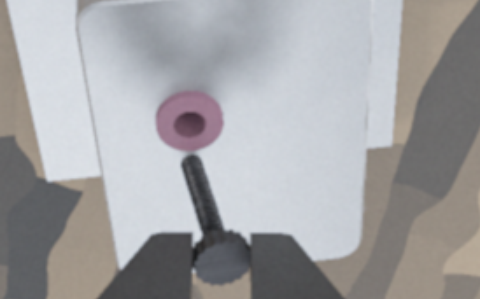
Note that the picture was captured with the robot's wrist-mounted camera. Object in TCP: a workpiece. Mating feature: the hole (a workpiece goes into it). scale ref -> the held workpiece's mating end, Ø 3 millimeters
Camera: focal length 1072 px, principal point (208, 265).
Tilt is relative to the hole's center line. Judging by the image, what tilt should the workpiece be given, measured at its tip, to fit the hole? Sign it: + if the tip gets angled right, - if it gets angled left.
7°
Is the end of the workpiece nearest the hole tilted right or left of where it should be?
left
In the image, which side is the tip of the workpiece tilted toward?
Left
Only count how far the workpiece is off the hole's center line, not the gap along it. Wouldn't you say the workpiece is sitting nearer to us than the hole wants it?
No
